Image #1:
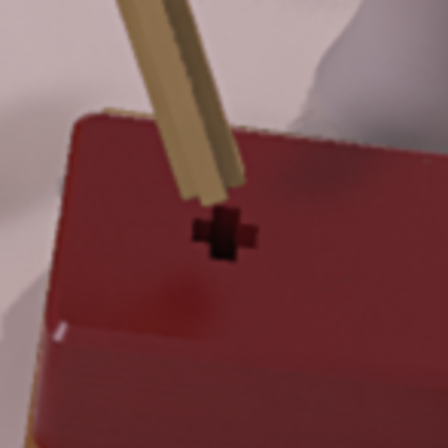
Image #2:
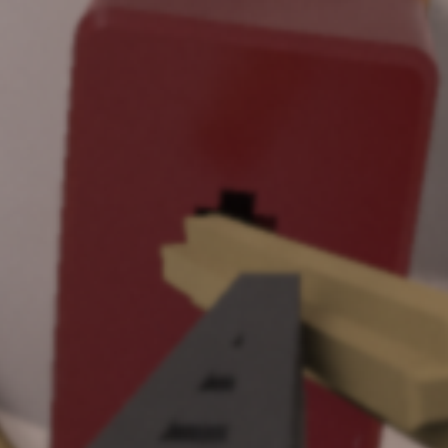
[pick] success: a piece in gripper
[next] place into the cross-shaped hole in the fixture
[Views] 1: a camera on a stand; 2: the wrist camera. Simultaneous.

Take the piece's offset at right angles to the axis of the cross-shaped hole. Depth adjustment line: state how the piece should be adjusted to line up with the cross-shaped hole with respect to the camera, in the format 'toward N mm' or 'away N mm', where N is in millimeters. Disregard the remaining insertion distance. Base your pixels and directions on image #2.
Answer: away 3 mm
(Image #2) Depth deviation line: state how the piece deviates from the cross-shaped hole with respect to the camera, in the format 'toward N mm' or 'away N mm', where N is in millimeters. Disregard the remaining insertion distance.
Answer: toward 3 mm
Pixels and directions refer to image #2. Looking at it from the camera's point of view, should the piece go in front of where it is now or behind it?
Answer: behind
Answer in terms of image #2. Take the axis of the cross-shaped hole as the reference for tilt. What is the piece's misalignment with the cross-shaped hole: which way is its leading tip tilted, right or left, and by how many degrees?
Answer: Left, 14 degrees
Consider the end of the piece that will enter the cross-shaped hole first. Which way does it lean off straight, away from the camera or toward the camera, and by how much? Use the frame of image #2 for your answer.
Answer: Away from the camera, 24°
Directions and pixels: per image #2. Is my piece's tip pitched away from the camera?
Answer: Yes.
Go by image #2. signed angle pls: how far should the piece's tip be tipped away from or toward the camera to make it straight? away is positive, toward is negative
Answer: -24°
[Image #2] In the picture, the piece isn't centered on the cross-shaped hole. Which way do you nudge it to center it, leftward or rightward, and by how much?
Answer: Rightward, 3 mm
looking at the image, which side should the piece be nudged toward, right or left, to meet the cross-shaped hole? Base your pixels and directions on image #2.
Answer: right
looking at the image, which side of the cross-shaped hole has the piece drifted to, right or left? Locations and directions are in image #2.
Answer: left
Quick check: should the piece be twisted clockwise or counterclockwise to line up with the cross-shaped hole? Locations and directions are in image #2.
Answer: clockwise
